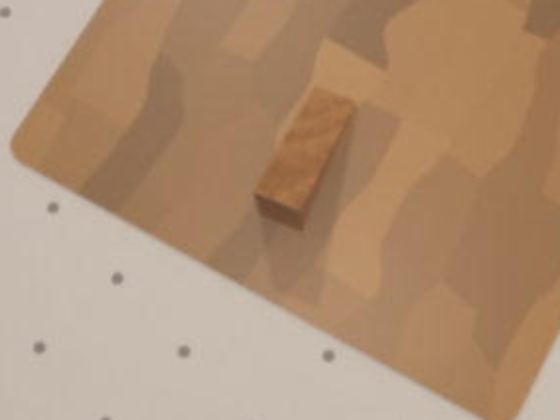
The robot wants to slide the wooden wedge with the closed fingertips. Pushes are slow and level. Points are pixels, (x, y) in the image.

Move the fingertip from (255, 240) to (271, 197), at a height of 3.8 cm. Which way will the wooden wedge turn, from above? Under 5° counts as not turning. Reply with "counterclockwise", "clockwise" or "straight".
straight
